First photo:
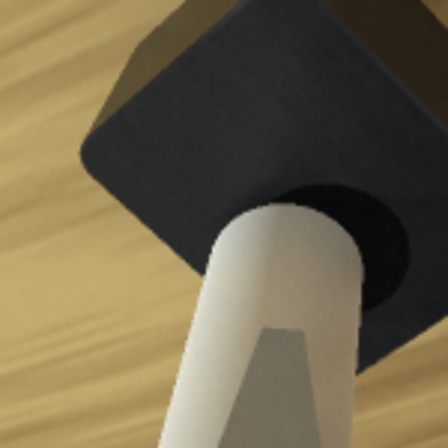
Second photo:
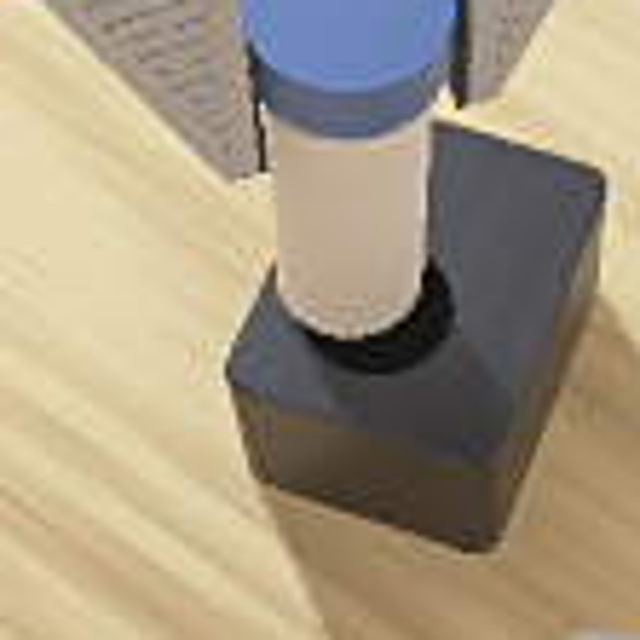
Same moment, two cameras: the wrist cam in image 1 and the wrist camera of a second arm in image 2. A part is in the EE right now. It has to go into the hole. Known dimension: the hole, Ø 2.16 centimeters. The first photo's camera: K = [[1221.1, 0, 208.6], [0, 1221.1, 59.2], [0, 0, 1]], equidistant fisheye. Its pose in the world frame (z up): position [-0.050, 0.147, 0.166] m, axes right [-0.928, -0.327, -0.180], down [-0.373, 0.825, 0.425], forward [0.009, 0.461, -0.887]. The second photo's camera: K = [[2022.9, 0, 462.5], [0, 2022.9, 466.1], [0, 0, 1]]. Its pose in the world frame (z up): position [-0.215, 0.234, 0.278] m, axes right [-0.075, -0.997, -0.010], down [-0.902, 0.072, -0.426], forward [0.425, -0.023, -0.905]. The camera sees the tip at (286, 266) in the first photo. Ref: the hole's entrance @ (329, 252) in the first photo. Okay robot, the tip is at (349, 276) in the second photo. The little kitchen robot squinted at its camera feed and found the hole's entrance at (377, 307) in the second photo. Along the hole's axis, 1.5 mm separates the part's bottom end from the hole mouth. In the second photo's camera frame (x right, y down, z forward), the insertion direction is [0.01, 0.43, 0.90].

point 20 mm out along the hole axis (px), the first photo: (313, 345)
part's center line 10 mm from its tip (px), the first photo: (279, 308)
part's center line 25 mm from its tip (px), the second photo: (348, 180)
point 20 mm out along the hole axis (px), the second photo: (370, 232)
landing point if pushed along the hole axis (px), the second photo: (350, 281)
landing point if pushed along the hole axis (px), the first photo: (288, 260)
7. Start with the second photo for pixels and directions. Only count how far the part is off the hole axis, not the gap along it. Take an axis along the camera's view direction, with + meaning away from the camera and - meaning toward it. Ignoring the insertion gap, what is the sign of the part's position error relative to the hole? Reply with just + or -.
+
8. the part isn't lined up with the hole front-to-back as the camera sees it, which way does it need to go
forward, toward the camera
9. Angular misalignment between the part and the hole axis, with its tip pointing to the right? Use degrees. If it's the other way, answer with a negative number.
-3.1
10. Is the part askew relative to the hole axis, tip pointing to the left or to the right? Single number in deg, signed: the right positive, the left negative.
-3.1
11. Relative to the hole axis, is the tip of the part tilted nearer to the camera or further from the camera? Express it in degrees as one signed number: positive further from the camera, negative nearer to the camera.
+1.2
